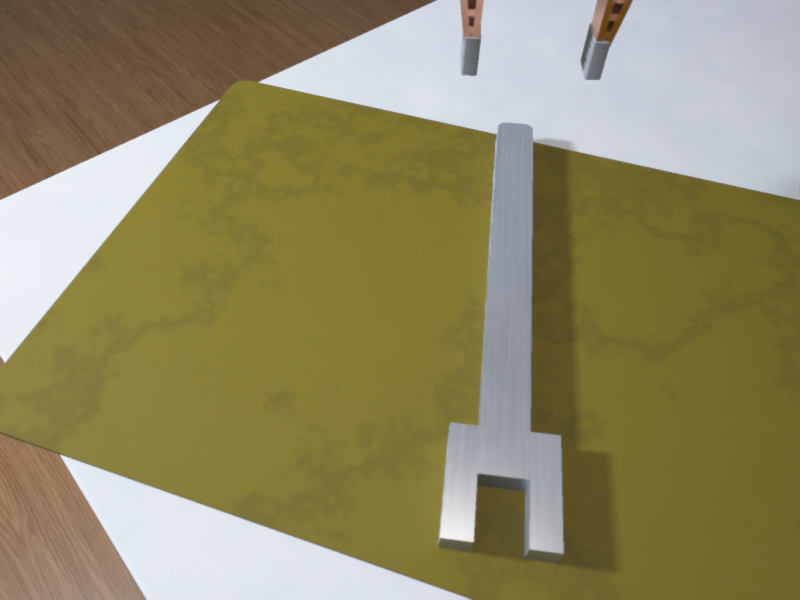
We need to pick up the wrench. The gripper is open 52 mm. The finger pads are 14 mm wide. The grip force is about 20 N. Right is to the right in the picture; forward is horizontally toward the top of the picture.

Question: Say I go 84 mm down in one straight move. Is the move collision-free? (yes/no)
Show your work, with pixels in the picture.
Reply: Path of the gripper's tip: [529, 68] to [505, 192]
Height above the table: 96 mm to 12 mm
Nothing is in the way.
Answer: yes
